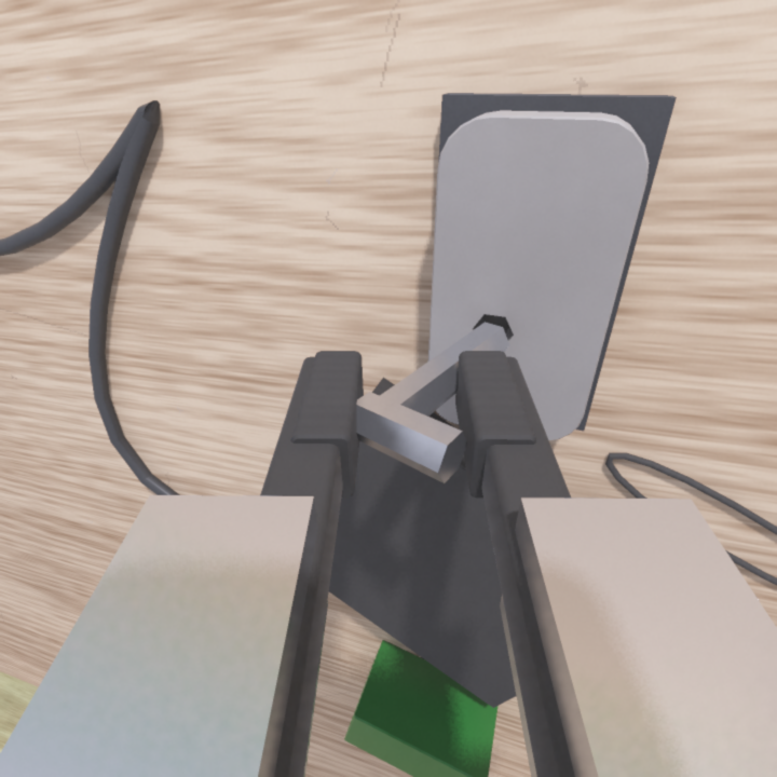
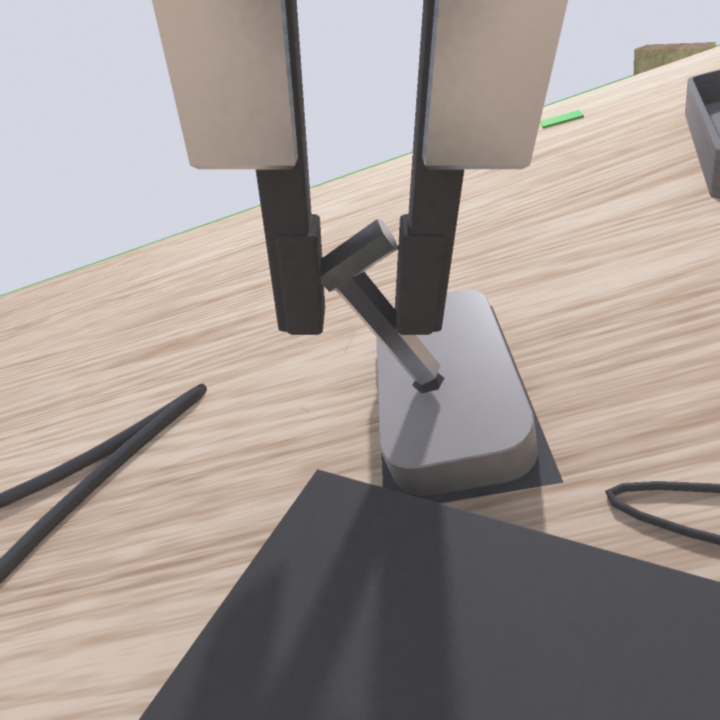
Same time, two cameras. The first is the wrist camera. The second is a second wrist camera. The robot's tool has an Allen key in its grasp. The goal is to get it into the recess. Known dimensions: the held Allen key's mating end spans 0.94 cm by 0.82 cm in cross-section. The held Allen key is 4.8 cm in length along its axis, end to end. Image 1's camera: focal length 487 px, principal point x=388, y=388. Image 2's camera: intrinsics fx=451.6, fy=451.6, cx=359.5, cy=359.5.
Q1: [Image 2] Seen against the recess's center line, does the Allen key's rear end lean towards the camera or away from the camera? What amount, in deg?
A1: 2 deg away
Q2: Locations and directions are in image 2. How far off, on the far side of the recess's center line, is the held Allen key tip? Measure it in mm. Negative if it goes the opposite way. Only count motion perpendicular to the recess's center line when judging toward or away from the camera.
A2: 0
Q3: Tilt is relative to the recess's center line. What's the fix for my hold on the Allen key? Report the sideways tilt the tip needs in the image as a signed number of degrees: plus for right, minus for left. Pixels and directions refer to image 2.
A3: -19°
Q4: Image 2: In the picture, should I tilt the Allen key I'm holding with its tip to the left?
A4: Yes
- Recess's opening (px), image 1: x=492, y=332
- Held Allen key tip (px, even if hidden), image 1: x=493, y=339
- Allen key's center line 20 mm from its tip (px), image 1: x=449, y=372
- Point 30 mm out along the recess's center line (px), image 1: x=469, y=396
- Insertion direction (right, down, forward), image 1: [0.32, -0.52, 0.79]
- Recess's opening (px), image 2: x=428, y=381
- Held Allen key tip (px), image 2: x=427, y=373
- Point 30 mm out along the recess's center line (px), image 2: x=404, y=301
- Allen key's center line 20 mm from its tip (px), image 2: x=390, y=329
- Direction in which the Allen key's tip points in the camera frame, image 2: [0.60, 0.63, 0.50]
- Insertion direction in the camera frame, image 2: [0.31, 0.74, 0.60]
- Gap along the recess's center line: 3 mm
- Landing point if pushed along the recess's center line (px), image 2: x=430, y=381
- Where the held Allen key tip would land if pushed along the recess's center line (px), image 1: x=495, y=333
